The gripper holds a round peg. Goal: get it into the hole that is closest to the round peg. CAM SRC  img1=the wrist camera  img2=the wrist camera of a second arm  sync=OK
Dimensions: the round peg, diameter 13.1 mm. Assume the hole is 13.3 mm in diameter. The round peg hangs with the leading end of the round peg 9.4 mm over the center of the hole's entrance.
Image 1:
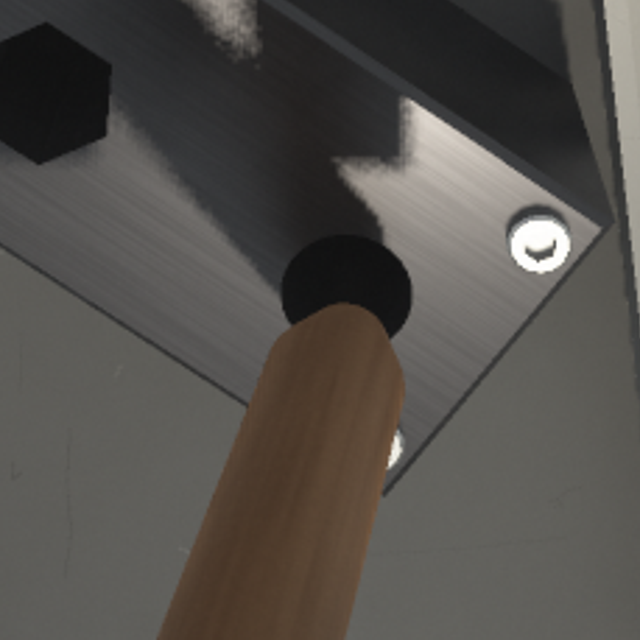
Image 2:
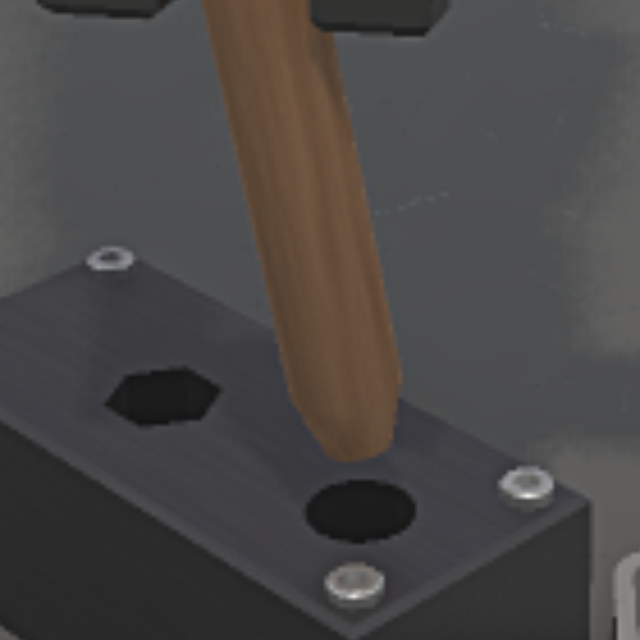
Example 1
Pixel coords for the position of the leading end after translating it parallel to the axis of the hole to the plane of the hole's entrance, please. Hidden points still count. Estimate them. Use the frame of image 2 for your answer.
(360, 510)
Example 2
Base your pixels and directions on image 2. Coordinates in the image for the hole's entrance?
(360, 510)
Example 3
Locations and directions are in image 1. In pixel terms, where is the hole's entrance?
(346, 294)
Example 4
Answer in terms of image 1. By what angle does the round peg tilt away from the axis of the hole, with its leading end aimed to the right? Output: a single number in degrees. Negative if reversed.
9
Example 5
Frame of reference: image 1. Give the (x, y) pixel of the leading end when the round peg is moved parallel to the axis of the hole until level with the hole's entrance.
(346, 294)
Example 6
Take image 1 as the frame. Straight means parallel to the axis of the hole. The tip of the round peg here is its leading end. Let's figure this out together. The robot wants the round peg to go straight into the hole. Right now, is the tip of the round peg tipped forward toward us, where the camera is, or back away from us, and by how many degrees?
Back away from us, 2 degrees.
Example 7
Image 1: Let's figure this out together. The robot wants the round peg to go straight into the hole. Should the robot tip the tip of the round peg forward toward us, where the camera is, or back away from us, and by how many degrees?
Forward toward us, 2 degrees.
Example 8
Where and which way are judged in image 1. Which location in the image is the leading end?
(347, 341)
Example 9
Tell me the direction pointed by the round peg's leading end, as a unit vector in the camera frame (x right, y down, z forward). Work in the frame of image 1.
[0.23, -0.23, 0.94]
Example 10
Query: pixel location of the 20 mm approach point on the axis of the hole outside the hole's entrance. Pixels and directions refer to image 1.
(348, 401)
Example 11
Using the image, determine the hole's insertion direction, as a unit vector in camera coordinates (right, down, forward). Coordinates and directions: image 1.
[0.07, -0.26, 0.96]
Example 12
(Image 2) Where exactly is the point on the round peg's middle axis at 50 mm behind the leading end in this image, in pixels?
(272, 39)
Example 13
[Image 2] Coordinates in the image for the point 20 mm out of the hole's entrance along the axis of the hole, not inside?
(355, 365)
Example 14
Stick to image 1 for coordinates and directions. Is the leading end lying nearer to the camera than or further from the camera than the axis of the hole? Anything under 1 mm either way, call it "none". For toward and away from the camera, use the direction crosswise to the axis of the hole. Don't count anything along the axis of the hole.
none
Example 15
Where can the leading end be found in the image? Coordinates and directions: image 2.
(358, 443)
